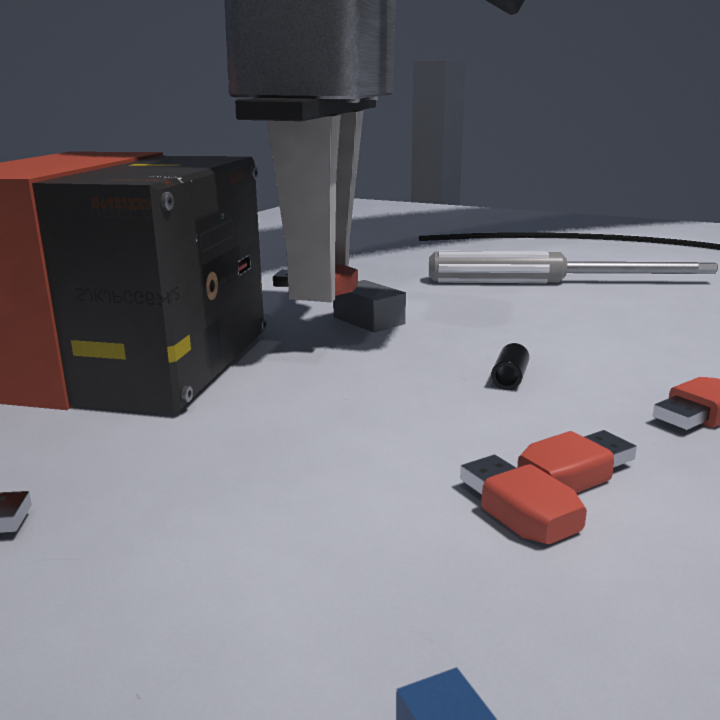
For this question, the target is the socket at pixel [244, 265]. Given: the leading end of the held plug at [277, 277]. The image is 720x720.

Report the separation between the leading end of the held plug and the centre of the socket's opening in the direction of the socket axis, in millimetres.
8.3 mm
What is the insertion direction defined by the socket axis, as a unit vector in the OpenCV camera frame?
[-0.97, -0.07, 0.22]
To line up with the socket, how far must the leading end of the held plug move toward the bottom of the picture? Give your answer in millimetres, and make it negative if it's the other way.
-4.6
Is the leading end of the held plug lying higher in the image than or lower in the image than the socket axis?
Lower
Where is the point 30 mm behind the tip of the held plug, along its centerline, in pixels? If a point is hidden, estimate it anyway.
[347, 280]
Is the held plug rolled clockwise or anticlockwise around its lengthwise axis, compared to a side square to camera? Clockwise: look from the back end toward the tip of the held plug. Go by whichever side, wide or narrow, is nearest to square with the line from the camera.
Anticlockwise
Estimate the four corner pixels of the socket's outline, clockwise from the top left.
[237, 262], [249, 255], [250, 267], [238, 275]
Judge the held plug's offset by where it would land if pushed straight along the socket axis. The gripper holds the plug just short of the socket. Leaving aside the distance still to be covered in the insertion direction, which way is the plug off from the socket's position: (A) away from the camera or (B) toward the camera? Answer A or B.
A
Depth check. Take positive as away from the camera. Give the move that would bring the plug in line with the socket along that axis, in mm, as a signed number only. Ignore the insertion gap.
-16.4
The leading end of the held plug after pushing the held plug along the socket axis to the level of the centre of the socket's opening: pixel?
[258, 276]
